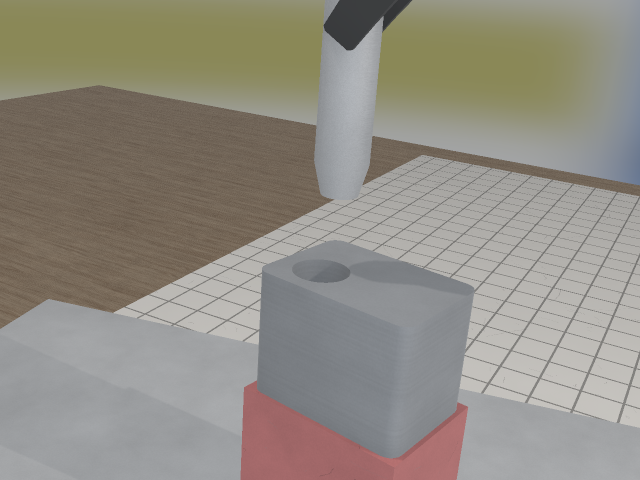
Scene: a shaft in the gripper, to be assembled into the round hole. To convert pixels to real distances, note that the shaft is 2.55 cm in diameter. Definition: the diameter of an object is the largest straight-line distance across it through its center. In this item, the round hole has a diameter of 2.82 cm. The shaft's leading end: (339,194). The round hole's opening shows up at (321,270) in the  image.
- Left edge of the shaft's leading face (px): (320,192)
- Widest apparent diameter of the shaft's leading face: 38 px
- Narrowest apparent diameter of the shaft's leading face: 11 px
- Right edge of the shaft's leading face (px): (358,195)
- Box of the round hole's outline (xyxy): [291, 259, 350, 282]
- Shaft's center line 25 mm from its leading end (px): (343,141)
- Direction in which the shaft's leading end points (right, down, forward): [-0.07, 0.93, 0.35]
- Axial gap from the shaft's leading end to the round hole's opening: 37.5 mm
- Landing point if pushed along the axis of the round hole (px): (333,268)
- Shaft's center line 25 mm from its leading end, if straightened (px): (343,141)
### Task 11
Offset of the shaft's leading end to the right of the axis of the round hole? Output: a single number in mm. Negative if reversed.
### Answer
5.7
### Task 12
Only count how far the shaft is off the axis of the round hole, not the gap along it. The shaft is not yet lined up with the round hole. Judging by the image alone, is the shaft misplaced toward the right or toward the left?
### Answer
Toward the right
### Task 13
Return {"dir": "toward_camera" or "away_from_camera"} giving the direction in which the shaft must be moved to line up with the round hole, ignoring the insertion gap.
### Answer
{"dir": "toward_camera"}
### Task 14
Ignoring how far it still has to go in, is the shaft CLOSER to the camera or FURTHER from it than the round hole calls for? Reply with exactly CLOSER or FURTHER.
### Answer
FURTHER
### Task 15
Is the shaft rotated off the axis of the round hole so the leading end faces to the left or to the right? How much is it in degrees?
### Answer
0°
